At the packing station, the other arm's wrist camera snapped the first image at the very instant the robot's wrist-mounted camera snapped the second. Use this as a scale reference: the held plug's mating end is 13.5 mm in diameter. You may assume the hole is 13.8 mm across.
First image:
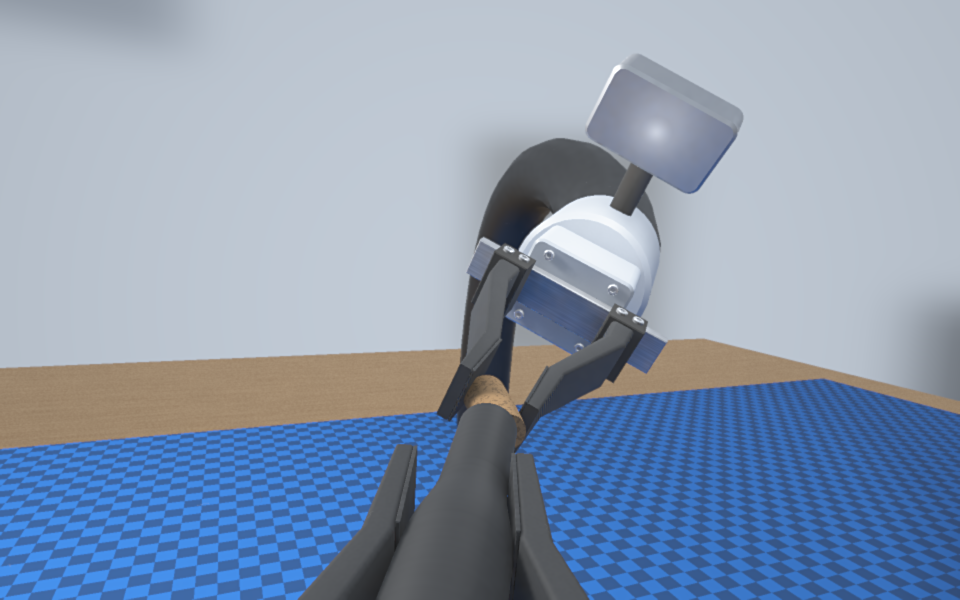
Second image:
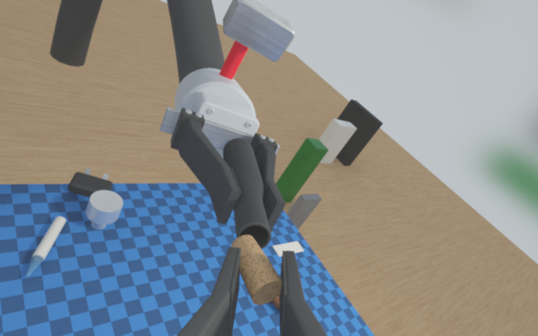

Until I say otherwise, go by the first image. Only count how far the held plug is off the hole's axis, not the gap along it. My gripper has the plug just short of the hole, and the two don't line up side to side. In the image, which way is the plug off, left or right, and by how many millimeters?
Right, 5.5 mm

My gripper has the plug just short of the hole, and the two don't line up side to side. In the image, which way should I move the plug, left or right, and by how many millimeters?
Left, 5.5 mm

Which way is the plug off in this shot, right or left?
It's off to the right.

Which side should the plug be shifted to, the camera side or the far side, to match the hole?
The camera side, 1.9 mm.

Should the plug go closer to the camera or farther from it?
Closer

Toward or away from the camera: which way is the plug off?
Away from the camera

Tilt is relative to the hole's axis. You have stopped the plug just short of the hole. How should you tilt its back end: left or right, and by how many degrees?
Right, 20.5°

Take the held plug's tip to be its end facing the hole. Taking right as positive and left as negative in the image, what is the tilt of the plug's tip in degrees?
20.5°

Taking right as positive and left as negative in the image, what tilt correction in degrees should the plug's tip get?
-20.5°

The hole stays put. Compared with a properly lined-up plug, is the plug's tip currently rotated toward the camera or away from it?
The tip is rotated 6.7° toward the camera.

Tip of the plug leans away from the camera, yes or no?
No
